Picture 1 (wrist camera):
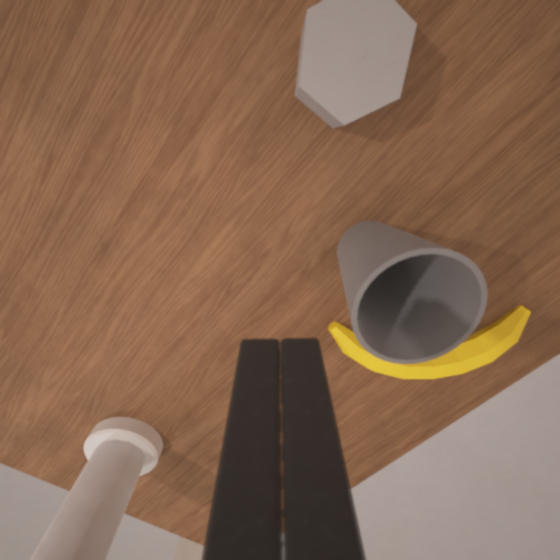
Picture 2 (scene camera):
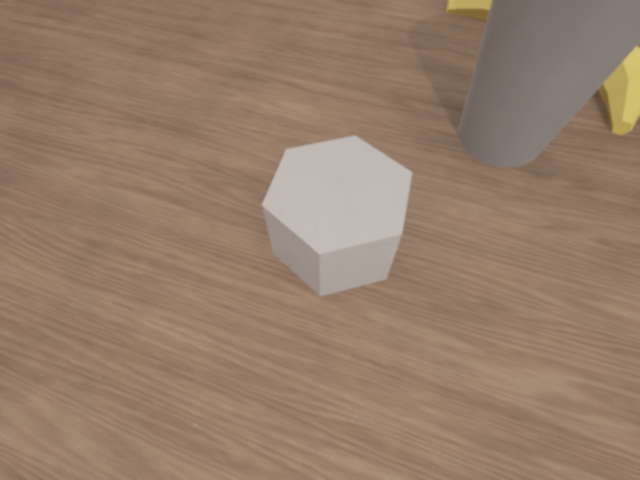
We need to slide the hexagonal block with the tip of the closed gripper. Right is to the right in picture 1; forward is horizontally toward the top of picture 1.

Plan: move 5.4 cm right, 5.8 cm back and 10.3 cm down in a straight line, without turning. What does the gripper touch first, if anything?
The cup
